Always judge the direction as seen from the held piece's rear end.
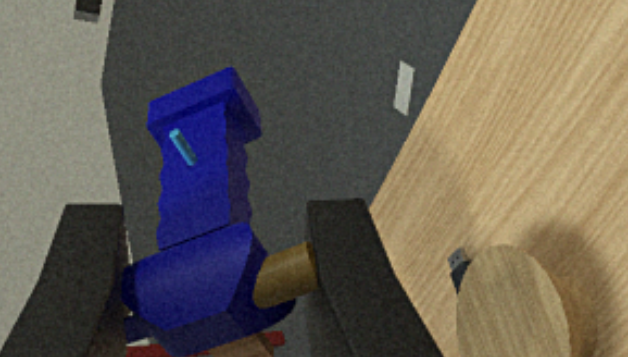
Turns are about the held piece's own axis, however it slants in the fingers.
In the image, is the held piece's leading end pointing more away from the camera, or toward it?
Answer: away
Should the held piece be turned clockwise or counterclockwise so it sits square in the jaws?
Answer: clockwise
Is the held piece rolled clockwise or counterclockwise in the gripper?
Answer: counterclockwise
